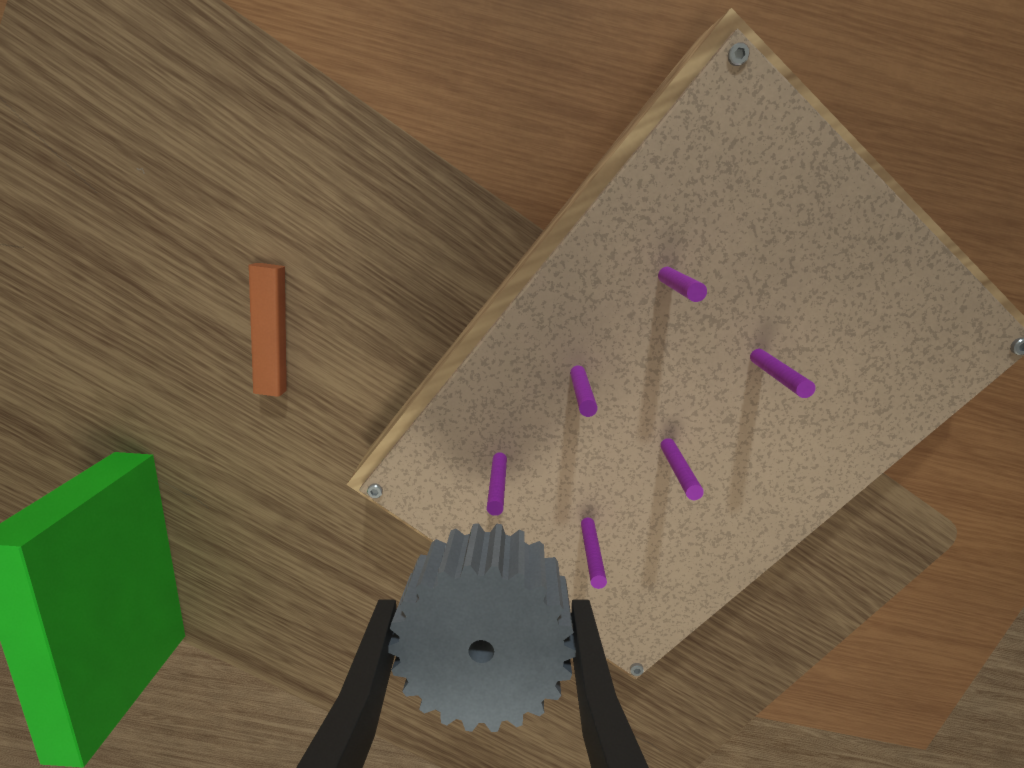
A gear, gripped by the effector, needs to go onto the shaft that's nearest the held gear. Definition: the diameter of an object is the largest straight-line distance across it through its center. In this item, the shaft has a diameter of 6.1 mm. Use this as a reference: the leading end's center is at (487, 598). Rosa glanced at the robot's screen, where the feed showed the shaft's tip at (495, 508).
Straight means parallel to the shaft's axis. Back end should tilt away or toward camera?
away
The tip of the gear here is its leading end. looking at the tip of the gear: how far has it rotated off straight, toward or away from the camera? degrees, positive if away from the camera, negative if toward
+8°
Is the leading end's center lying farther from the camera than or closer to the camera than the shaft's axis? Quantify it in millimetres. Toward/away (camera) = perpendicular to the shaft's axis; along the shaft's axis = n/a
4.0 mm farther
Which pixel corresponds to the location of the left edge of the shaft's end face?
(486, 507)
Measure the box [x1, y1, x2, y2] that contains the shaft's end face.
[486, 500, 503, 515]
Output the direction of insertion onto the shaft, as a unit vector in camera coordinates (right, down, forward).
[0.02, -0.33, 0.94]
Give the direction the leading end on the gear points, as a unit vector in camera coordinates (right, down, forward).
[0.02, -0.19, 0.98]
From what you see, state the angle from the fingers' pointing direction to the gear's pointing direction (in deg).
10
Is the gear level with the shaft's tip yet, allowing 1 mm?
No
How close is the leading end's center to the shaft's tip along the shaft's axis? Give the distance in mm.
40.6 mm
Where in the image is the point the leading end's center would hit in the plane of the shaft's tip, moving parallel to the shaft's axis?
(495, 518)
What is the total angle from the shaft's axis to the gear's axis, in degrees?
8
